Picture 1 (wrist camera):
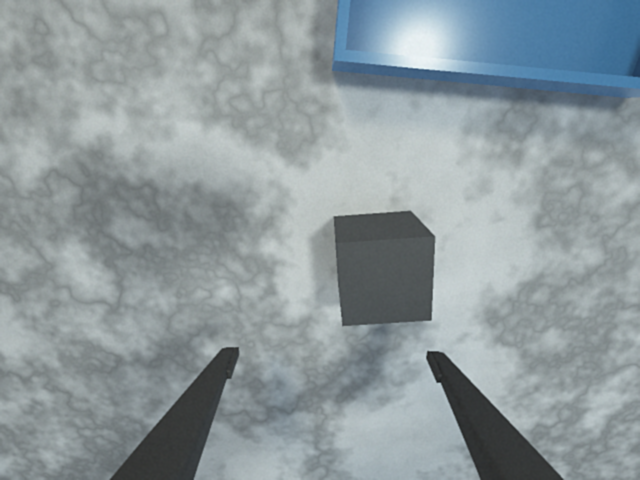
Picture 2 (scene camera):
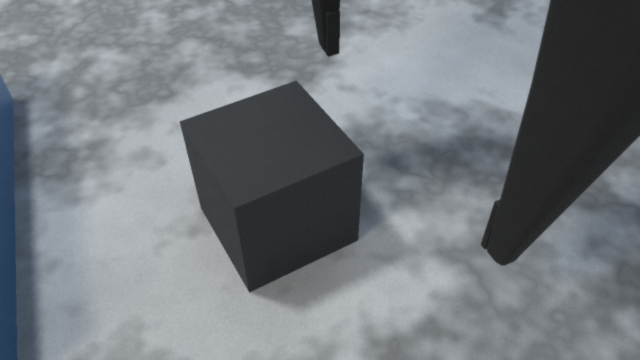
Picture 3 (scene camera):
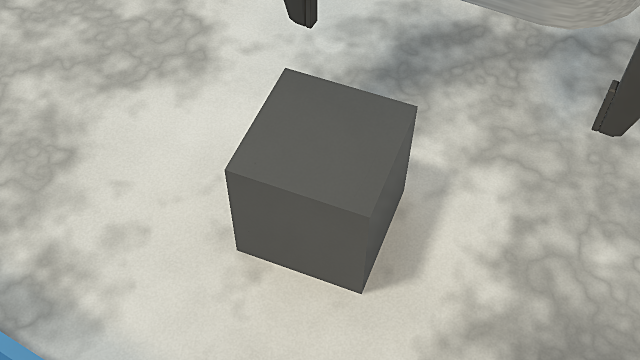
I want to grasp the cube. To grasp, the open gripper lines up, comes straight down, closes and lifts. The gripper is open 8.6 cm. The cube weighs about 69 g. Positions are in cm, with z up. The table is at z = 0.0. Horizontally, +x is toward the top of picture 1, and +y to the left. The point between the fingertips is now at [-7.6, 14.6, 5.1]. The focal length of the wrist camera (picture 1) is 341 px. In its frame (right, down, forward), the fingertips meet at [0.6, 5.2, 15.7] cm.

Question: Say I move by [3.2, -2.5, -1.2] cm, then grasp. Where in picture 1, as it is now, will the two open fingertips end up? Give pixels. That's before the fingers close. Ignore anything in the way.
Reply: [293, 277] and [479, 281]

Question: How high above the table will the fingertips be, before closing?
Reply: 3.9 cm

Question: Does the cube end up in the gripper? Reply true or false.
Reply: true

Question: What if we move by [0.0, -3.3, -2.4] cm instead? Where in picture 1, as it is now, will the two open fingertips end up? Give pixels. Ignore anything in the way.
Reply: [313, 320] and [475, 324]

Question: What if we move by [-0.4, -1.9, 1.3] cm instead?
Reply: [278, 377] and [478, 381]
